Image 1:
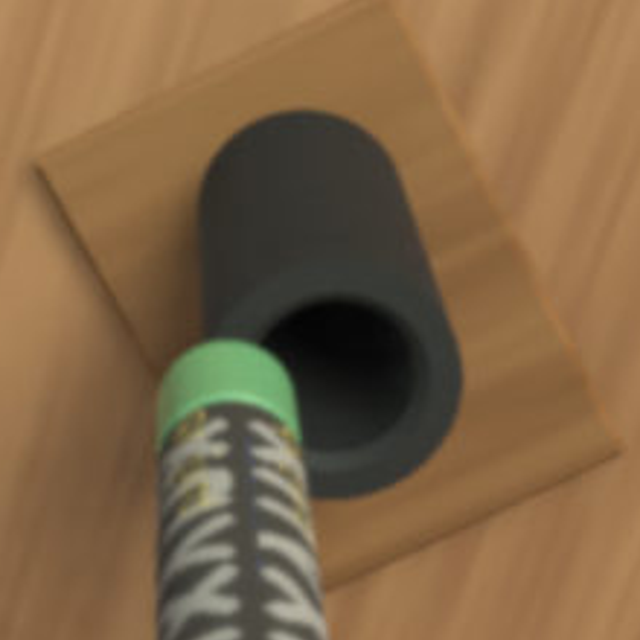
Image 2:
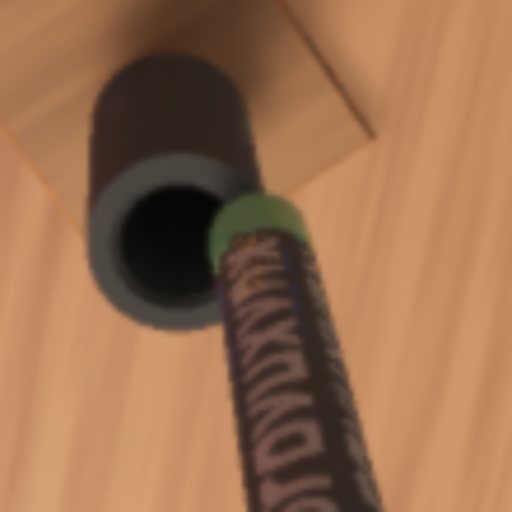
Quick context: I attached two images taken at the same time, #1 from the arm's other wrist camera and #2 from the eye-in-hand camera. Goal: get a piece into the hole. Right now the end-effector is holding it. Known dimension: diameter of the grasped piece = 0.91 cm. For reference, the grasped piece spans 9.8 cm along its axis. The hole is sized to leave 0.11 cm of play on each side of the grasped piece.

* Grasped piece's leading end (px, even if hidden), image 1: (225, 397)
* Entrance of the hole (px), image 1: (334, 383)
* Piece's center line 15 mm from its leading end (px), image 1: (232, 508)
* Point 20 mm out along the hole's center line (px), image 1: (362, 532)
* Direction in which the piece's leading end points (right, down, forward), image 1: [-0.02, -0.24, 0.97]
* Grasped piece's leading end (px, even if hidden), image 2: (259, 235)
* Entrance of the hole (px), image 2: (179, 244)
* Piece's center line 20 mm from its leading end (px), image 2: (277, 324)
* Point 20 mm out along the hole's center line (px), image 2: (187, 333)
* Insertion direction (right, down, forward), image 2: [-0.02, -0.20, 0.98]
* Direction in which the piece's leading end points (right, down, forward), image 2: [-0.02, -0.20, 0.98]
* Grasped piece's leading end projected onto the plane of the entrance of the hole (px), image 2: (258, 230)
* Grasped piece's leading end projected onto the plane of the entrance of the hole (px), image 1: (224, 389)
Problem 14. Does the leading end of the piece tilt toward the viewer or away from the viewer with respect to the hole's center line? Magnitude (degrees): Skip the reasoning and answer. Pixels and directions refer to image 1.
0 degrees
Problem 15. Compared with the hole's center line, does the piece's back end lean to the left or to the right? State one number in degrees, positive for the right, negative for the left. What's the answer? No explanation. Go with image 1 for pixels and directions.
0
